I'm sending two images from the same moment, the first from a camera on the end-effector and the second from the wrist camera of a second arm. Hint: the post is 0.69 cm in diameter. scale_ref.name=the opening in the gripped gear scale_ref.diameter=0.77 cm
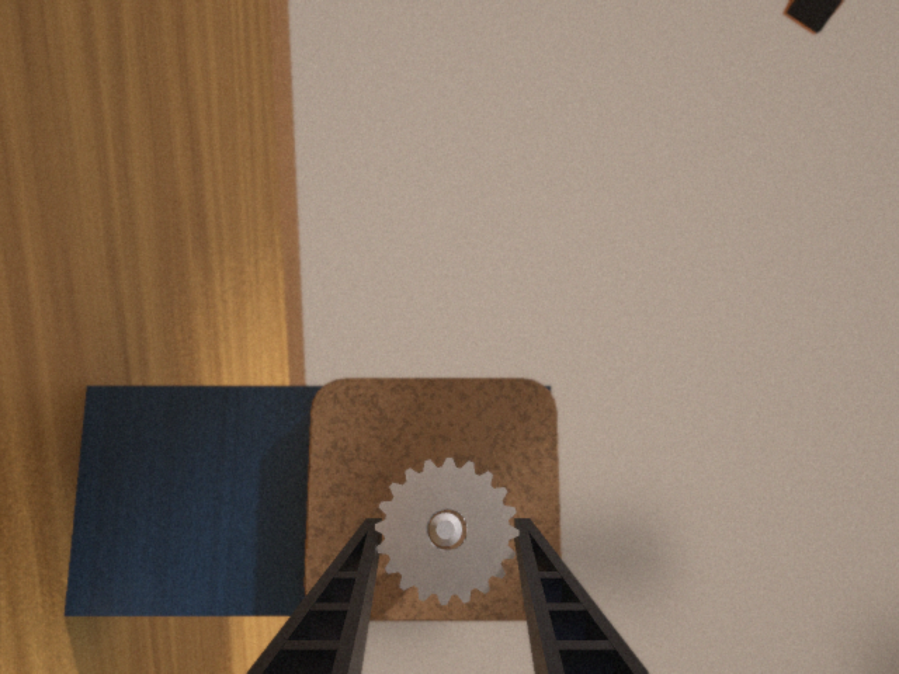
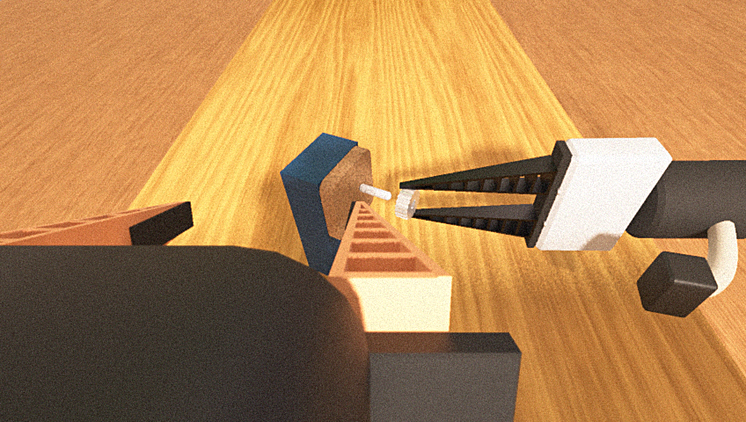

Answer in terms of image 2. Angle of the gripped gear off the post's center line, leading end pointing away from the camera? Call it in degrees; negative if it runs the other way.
0

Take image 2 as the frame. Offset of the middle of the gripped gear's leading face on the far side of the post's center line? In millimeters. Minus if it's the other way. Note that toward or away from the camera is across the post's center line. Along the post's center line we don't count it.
0
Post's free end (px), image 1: (445, 529)
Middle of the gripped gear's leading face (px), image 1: (447, 529)
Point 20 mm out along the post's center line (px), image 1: (445, 529)
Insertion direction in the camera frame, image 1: [0.00, 0.22, 0.98]
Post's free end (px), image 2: (390, 196)
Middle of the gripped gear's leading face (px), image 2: (401, 200)
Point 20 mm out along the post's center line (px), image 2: (413, 204)
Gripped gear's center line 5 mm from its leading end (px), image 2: (407, 202)
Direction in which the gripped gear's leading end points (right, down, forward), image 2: [-0.88, -0.31, 0.36]
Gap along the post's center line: 10 mm
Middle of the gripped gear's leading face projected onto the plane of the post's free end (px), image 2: (390, 196)
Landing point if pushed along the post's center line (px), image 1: (447, 529)
